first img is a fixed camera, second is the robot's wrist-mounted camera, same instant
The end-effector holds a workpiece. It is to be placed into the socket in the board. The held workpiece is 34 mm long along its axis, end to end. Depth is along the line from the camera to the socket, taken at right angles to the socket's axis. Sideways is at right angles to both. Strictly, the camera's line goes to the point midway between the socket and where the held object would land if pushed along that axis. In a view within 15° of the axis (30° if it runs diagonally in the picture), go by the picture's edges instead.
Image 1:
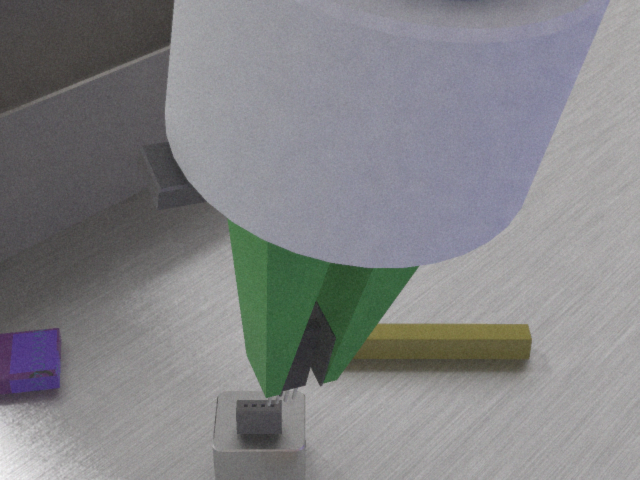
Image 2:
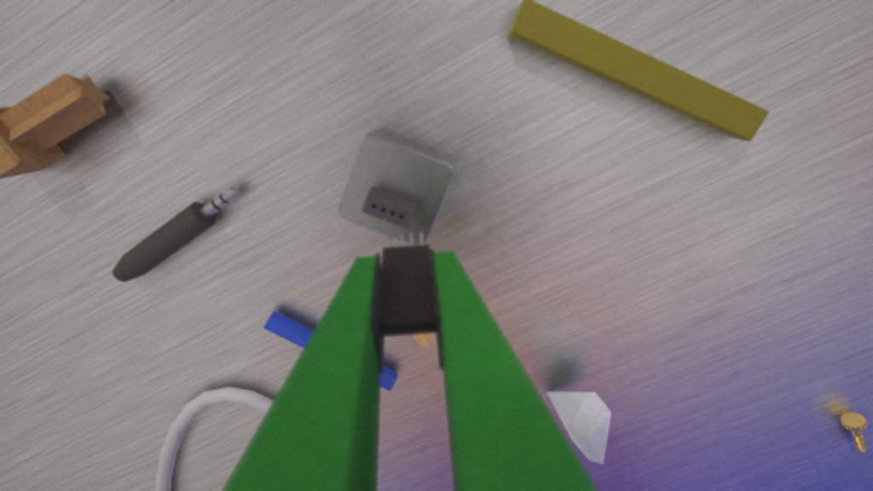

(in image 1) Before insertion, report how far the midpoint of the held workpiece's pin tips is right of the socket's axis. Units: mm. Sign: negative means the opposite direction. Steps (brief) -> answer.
Tip at (280, 401), socket at (258, 405)
Gap along the axis ≈ 3.9 mm
Pushed straight in, it lands at (281, 411)
Its miss has a component of 22.1 px right
Scale that way ≈ 3.49 px/mm
Offset = 22.1 / 3.49 = 6.3 mm
Answer: 6.3
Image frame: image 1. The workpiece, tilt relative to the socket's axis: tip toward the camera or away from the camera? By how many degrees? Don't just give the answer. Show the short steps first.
If it were straight, the workpiece would be seen about 47° from end-on
It's seen about 36° from end-on
Its back end leans 47 - 36 = 11° toward the camera, so its tip points away from the camera
Answer: Away, 11°
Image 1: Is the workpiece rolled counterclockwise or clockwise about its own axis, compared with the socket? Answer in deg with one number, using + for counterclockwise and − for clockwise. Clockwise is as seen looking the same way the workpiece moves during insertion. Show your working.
Across its tip, its midline runs from (267, 405) to (294, 398)
Matched to the socket, that would run from (266, 400) to (295, 403)
So it's rolled about 24° counterclockwise
Answer: 24
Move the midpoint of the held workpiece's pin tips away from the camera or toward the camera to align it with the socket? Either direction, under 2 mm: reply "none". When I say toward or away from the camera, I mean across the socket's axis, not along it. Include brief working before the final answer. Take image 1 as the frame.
Image 1: tip at (280, 401), socket at (258, 405)
Image 2: tip at (406, 234), socket at (387, 211)
Let g be the gap along the axis, d the offset away from image 1's camera, and s the offset to the right in image 1
s ≈ 6.3 mm
In image 1 it looks 0.7 mm out along the axis: 0.73 g + 0.68 d - 0.01 s = 0.7
In image 2 it looks 3.3 mm out along the axis: 0.29 g - 0.95 d - 0.12 s = 3.3
Solving: g = 3.9 mm, d = -3.1 mm
Answer: Away
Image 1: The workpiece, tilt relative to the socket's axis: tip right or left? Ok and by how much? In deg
Left, 9°
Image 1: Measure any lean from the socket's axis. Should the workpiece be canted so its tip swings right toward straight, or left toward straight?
Right
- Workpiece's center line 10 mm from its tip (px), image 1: (286, 380)
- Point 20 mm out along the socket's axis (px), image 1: (256, 352)
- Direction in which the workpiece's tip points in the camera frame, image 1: [-0.17, 0.68, 0.71]
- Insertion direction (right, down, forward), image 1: [0.00, 0.82, 0.57]
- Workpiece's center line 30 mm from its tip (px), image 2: (407, 314)
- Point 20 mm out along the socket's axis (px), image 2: (376, 236)
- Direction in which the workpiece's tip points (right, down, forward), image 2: [-0.07, -0.57, 0.82]
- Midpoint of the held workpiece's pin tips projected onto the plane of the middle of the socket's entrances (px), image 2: (407, 229)
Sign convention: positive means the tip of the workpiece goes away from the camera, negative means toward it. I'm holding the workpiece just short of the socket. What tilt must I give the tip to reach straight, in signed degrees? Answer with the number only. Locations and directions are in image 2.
12
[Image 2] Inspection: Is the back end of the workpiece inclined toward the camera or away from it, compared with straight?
The back end is inclined 12° away from the camera.
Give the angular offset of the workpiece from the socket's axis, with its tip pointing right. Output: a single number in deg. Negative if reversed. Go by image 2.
-9
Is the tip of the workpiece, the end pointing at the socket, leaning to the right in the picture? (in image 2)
No
